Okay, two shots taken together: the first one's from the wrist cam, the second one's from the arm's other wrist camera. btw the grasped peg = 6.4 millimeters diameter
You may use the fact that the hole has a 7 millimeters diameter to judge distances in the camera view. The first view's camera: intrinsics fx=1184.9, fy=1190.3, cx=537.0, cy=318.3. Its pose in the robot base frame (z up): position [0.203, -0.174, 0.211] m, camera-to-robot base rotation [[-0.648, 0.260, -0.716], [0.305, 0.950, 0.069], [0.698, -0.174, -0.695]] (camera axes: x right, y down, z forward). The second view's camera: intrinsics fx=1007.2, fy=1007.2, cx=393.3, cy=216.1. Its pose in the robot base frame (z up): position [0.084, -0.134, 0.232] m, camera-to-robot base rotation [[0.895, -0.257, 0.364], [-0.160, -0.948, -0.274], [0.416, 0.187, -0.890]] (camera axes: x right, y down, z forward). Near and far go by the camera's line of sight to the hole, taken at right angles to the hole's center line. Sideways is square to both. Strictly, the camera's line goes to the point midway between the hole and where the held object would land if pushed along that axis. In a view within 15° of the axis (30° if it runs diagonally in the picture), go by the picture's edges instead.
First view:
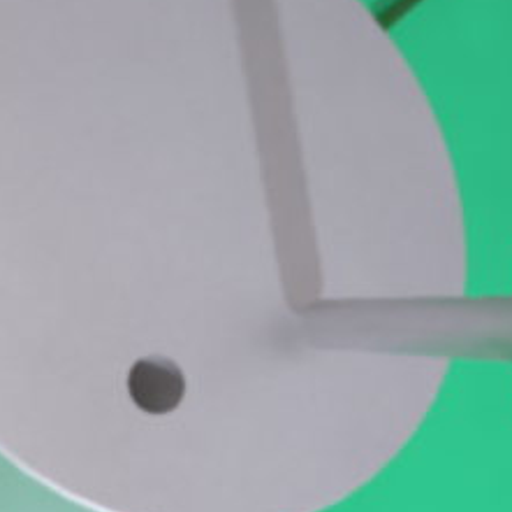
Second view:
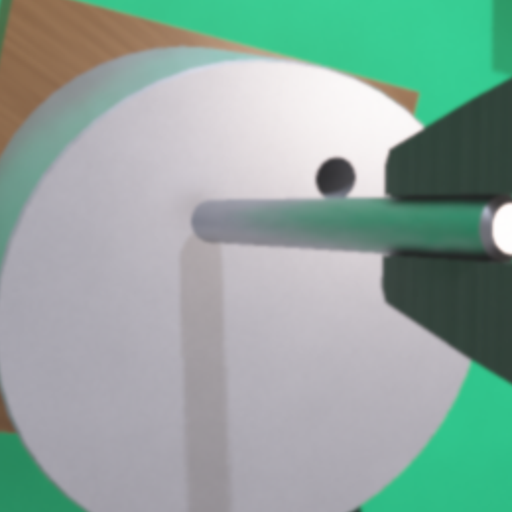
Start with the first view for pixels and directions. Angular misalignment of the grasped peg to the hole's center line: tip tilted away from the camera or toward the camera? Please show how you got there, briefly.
Tip at [320, 324]
30 mm back along its center line: [441, 327]
If it were straight, that would be at [478, 276]
The difference has a component of 43.5 px toward the camera
At about 6.89 px/mm, that's 43.5 / 6.89 = 6.3 mm
Its back end leans asin(6.3 / 30) = 12° that way, so its tip points away from the camera
Final answer: Away
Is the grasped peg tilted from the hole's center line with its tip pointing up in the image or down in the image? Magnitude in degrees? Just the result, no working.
Up, 8°
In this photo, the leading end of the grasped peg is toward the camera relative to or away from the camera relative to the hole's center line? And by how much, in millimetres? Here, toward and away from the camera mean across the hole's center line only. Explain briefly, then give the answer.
The first view: tip at [320, 324], hole at [156, 384]
The second view: tip at [208, 221], hole at [335, 178]
Let g be the gap along the axis, d the offset away from the first view's camera, and s the offset downward in the first view
s ≈ -1.3 mm
In the first view it looks 20.9 mm out along the axis: 0.47 g + 0.88 d + 0.01 s = 20.9
In the second view it looks -14.9 mm out along the axis: 0.39 g - 0.77 d - 0.5 s = -14.9
Solving: g = 3.4 mm, d = 21.9 mm
Final answer: Away, 21.9 mm
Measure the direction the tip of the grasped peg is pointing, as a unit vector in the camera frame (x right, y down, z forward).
[-0.57, -0.01, 0.82]
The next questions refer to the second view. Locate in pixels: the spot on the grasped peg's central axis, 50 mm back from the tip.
[405, 226]
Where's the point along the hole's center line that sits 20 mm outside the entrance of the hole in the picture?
[387, 200]
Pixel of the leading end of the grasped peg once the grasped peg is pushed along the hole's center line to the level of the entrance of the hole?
[203, 217]
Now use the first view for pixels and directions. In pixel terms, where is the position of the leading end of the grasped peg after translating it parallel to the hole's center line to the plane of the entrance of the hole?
[306, 328]
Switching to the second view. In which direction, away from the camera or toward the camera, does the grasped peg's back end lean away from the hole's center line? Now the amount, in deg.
Away, 4°
